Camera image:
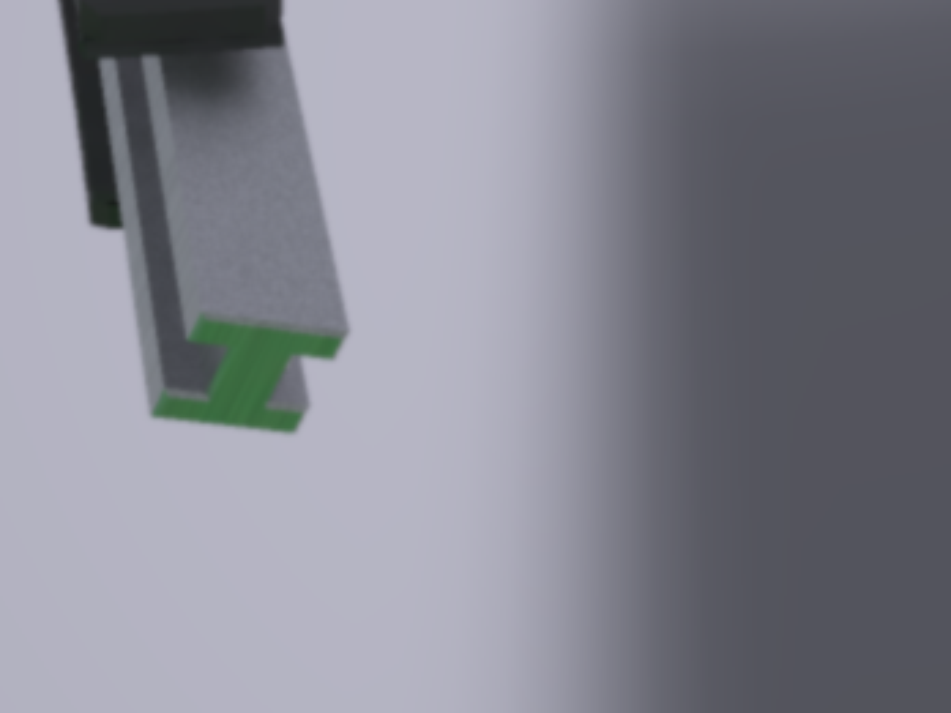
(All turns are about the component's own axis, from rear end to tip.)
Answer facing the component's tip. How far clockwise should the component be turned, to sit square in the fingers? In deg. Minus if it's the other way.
-20
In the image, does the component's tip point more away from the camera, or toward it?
toward
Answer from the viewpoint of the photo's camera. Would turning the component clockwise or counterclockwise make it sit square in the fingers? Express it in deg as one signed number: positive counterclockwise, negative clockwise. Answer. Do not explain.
20
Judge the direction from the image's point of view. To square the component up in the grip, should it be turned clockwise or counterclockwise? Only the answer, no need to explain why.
counterclockwise
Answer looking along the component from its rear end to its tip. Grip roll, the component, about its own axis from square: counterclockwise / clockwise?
counterclockwise
